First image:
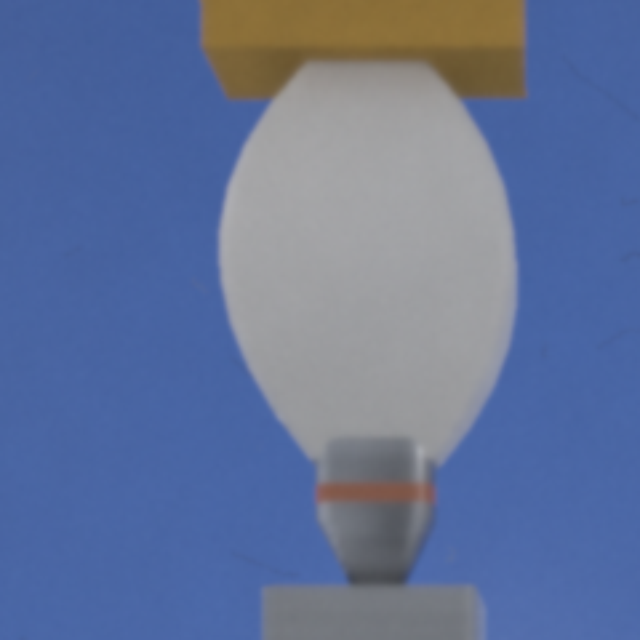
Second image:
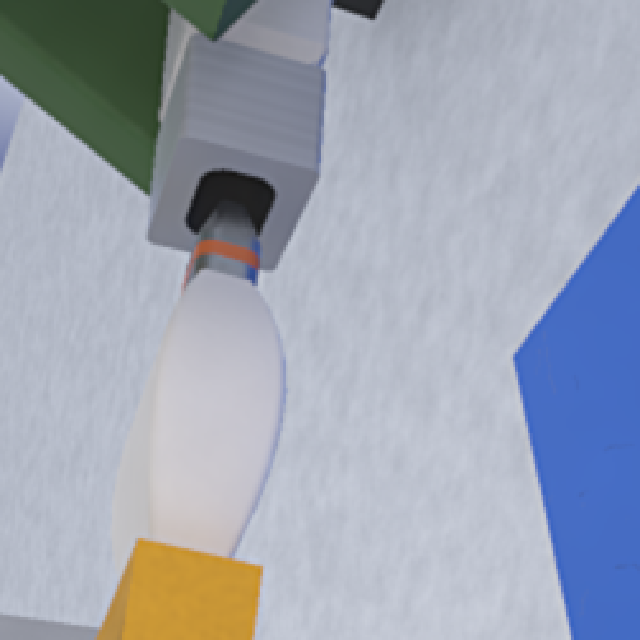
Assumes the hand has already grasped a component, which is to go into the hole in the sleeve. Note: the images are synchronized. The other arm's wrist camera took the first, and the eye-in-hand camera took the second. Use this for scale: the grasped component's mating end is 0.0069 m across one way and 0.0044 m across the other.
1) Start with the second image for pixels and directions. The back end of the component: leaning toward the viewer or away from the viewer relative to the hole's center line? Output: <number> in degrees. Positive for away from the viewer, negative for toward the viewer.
-1
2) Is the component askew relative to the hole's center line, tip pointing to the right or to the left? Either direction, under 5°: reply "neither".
neither
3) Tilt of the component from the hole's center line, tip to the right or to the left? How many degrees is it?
3° right
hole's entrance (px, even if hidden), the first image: (378, 597)
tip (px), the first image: (377, 587)
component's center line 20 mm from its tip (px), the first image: (372, 248)
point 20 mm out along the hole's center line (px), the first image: (377, 264)
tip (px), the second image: (229, 216)
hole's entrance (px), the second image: (230, 208)
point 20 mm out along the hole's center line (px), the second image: (206, 465)
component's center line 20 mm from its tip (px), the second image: (192, 469)
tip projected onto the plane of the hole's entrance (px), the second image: (230, 208)
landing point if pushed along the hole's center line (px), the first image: (377, 597)
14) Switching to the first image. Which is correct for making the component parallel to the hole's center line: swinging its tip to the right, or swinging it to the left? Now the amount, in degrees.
1° left
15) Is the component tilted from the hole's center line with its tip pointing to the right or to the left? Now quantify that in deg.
1° right
